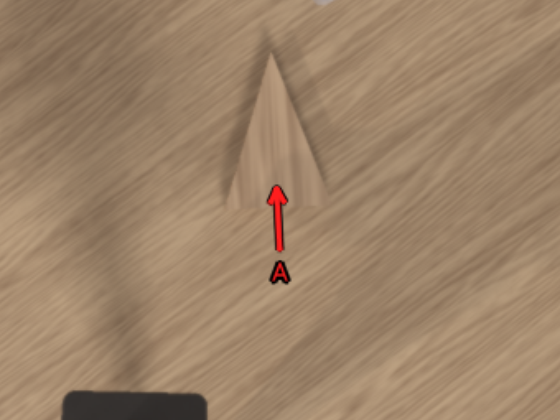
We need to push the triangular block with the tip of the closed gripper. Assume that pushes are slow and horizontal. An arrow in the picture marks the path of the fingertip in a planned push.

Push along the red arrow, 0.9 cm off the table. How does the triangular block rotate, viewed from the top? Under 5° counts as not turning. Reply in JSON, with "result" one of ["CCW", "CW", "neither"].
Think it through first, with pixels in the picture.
The push goes from (279, 249) to (276, 188).
In the picture, it goes mostly up.
The center of mass is at (275, 155).
The push's line passes through the center of mass.
Pushing up, through the center of mass, slides it with almost no turn.
Answer: {"result": "neither"}
